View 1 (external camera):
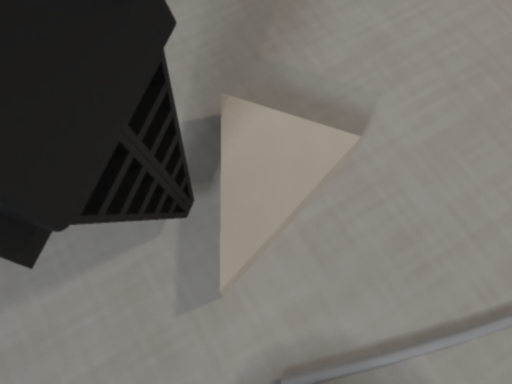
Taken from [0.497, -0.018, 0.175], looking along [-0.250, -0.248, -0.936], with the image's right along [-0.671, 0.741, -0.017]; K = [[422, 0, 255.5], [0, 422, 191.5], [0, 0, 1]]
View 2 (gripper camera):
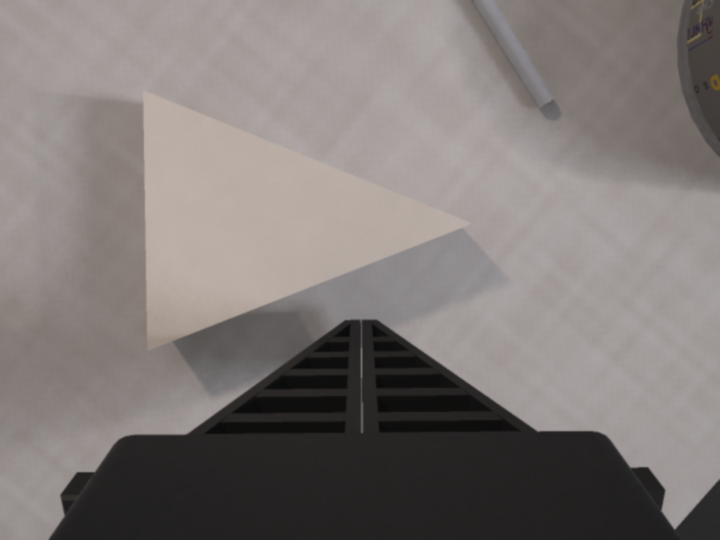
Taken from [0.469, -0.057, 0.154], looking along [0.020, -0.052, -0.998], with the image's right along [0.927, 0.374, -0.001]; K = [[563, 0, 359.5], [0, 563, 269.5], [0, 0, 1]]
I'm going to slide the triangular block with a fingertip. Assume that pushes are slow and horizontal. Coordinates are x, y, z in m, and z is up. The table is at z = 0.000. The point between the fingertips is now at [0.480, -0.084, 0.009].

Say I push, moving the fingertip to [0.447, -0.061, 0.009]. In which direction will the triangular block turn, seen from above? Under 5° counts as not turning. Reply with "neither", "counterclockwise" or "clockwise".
counterclockwise

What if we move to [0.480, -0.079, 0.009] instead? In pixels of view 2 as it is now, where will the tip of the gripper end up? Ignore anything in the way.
[368, 331]
